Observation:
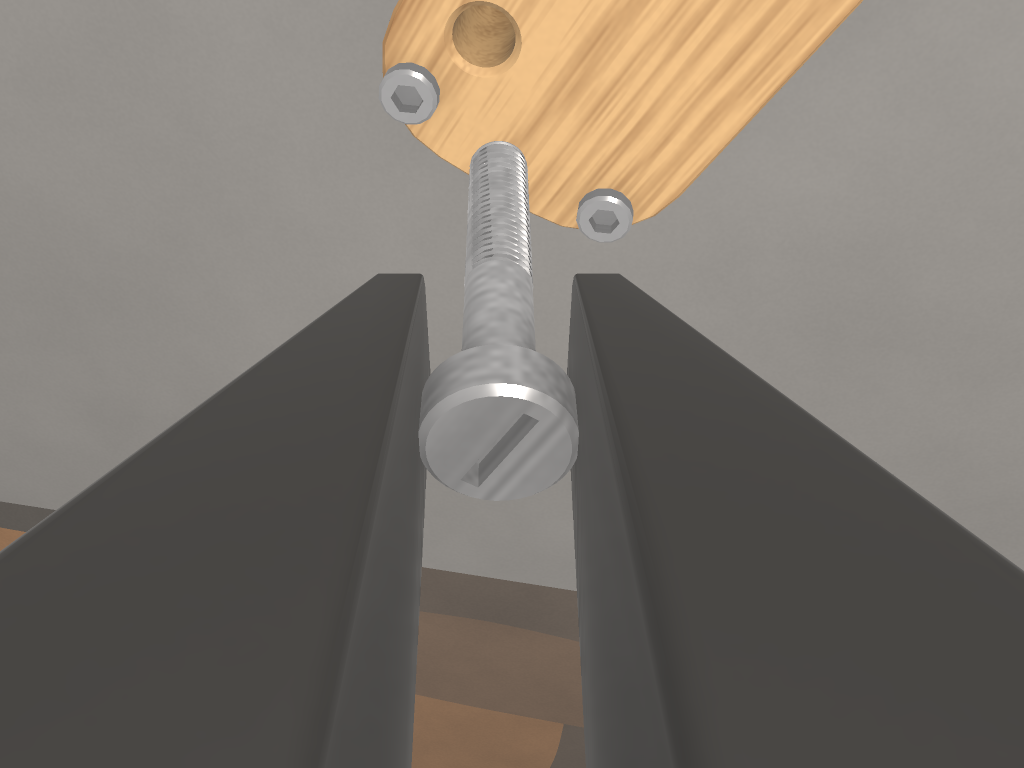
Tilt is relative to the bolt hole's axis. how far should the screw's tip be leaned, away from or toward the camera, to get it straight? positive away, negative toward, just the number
-6.5°
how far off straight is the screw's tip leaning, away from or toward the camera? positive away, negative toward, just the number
+6.5°
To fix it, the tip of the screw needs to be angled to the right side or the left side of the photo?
It needs to be angled to the right side.
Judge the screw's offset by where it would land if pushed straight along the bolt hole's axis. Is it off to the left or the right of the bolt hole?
right
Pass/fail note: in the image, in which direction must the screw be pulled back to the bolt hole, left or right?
Left
